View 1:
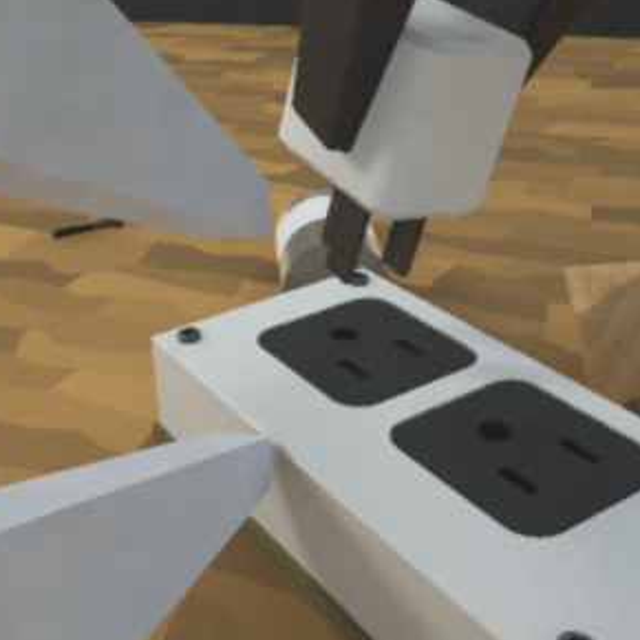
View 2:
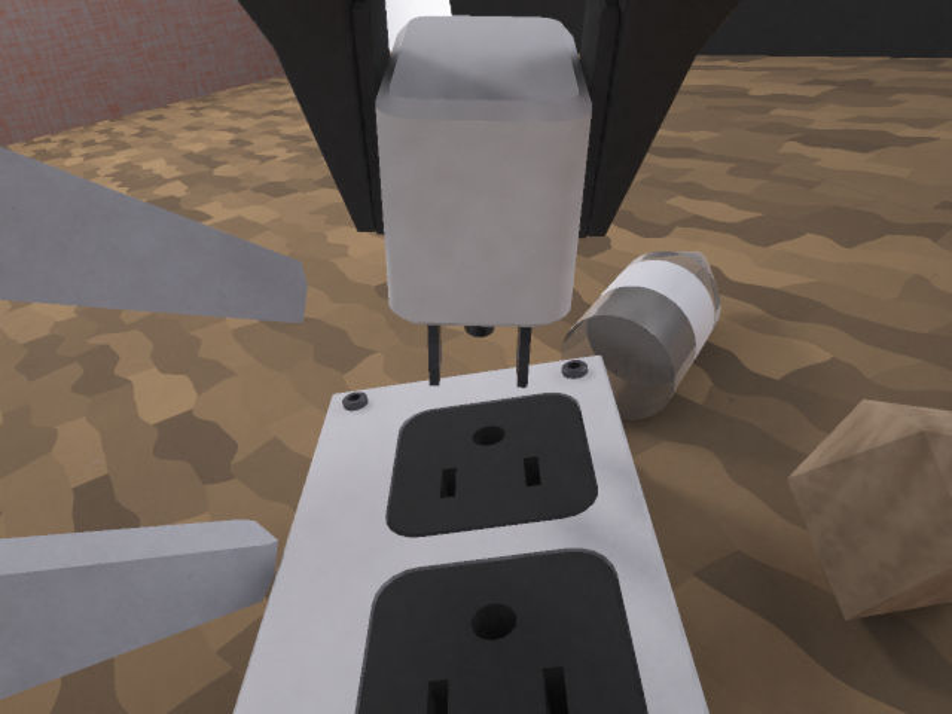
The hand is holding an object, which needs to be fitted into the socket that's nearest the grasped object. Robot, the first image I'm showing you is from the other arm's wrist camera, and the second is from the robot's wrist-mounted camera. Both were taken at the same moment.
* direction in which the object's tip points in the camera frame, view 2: [-0.01, 0.78, 0.62]
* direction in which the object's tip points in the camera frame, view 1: [-0.19, 0.84, 0.52]
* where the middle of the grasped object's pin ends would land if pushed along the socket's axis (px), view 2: (494, 435)
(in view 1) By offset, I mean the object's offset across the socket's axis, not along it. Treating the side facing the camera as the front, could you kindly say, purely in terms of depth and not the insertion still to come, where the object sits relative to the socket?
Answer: Behind it
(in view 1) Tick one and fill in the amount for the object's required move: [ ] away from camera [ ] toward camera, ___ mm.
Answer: Toward camera, 5 mm
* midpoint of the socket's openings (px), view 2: (489, 456)
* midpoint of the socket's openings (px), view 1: (363, 346)
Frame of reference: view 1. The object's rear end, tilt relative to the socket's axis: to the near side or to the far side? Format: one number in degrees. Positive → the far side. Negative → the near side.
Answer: -2
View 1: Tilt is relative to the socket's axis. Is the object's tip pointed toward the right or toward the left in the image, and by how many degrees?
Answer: Toward the left, 14°
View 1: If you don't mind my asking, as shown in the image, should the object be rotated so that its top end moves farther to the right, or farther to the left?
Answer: Its top end should move 14° farther to the left.
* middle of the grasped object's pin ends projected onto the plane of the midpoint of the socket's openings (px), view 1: (349, 333)
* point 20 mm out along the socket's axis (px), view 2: (467, 344)
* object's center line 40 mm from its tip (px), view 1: (412, 40)
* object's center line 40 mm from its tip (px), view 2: (483, 93)
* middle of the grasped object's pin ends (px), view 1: (349, 259)
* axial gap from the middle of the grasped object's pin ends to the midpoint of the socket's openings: 15 mm
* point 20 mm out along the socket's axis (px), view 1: (365, 246)
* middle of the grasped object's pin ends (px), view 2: (478, 353)
